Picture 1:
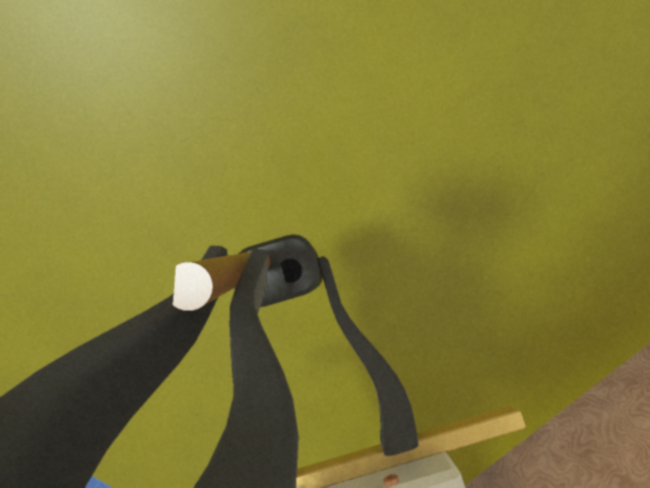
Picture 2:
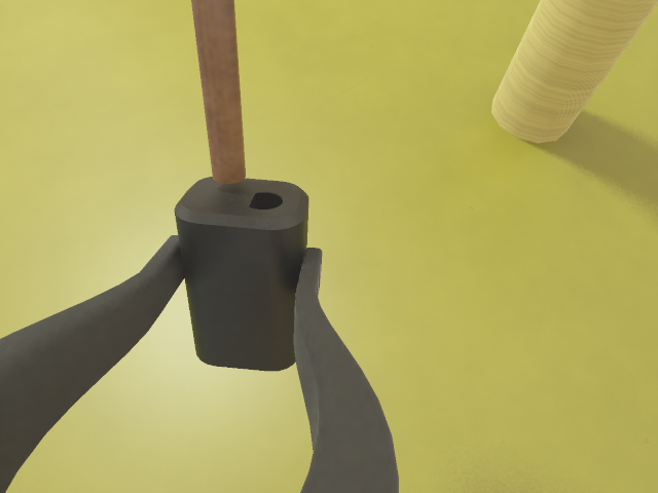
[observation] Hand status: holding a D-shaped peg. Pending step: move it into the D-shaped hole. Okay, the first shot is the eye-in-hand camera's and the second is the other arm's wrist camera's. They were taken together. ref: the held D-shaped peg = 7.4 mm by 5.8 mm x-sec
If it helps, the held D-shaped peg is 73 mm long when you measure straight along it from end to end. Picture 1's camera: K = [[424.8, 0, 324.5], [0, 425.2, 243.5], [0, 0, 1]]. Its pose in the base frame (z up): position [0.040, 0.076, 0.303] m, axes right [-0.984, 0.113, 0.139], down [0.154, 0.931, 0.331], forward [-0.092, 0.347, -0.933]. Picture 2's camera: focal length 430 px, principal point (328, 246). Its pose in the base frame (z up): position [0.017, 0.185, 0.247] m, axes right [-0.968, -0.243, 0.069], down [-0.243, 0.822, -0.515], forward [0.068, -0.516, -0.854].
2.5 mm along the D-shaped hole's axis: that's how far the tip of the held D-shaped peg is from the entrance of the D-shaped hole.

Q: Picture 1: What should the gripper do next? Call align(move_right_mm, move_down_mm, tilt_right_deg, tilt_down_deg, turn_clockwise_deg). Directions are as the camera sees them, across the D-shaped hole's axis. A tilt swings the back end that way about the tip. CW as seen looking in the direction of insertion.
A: align(10.0, 2.8, -2, -5, -21)
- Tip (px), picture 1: (258, 261)
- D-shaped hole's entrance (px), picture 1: (290, 270)
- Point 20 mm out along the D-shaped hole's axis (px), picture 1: (282, 269)
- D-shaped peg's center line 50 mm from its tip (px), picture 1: (223, 274)
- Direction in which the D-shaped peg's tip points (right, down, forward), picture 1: [-0.01, -0.01, 1.00]
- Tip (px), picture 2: (229, 175)
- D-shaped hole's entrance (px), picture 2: (263, 200)
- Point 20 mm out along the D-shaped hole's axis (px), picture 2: (261, 105)
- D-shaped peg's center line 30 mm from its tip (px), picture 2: (215, 27)
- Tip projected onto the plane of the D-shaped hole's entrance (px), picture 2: (229, 185)
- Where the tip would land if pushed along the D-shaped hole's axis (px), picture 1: (260, 262)
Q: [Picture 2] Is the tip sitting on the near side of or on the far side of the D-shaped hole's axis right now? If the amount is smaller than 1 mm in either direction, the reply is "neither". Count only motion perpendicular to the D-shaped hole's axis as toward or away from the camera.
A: Far side
